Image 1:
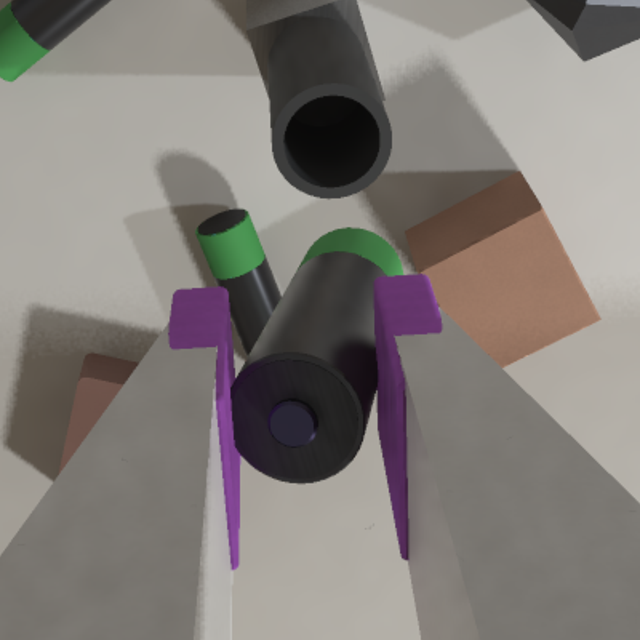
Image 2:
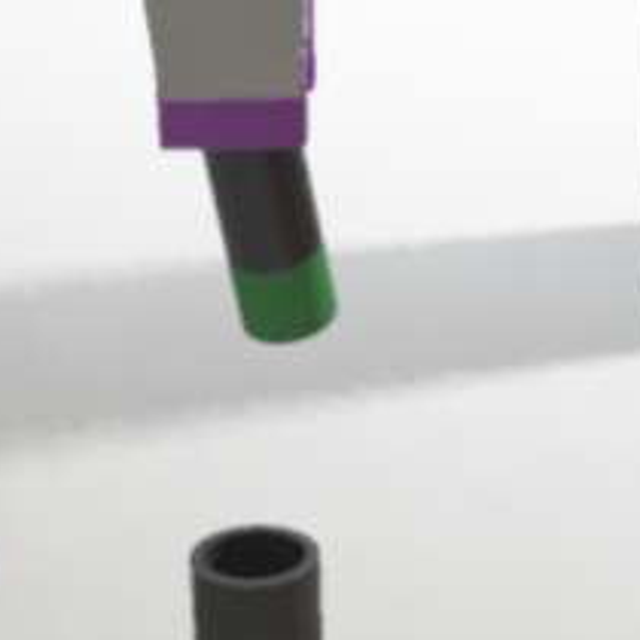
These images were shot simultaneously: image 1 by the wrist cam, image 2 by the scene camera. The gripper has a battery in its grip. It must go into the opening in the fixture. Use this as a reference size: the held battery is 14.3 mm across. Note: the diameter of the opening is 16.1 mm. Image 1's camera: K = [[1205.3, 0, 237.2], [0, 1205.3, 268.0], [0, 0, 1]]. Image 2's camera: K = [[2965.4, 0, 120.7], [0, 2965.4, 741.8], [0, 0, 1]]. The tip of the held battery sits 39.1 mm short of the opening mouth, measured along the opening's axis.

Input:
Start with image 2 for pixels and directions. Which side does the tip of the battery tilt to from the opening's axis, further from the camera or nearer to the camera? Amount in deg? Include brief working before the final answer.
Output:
If it were straight, the battery would be seen about 67° from end-on
It's seen about 57° from end-on
Its rear end leans 67 - 57 = 10° nearer to the camera, so its tip points further from the camera
Answer: 10° further

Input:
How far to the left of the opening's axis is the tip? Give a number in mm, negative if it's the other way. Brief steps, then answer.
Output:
Tip at (290, 317), opening at (254, 554)
Gap along the axis ≈ 39.1 mm
Pushed straight in, it lands at (298, 554)
Its miss has a component of 43.9 px to the right
Scale that way ≈ 6.54 px/mm
Offset = 43.9 / 6.54 = 6.7 mm
Answer: -6.7

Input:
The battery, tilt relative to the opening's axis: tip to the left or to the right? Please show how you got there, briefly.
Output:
Tip at (290, 317)
20 mm back along its center line: (264, 201)
If it were straight, that would be at (285, 187)
The difference has a component of 21.7 px to the left
At about 7.05 px/mm, that's 21.7 / 7.05 = 3.1 mm
Its rear end leans asin(3.1 / 20) = 9° that way, so its tip points to the right
Answer: Right

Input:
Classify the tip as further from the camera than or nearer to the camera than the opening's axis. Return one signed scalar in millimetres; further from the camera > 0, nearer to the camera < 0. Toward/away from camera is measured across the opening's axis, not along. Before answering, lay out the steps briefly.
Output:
Image 2: tip at (290, 317), opening at (254, 554)
Image 1: tip at (352, 276), opening at (331, 142)
Let g be the gap along the axis, d the offset away from image 2's camera, and s the offset to the right in image 2
s ≈ 6.7 mm
In image 2 it looks 34.3 mm out along the axis: 0.88 g + 0.47 d = 34.3
In image 1 it looks -0.9 mm across the axis (right is positive): 1.0 d - 0.07 s = -0.9
Solving: g = 39.2 mm, d = -0.4 mm
Answer: -0.4
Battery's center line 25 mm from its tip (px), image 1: (327, 336)
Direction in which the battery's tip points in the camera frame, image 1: [0.21, -0.28, 0.94]
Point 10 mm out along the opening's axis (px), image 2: (252, 496)
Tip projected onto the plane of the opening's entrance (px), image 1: (334, 180)
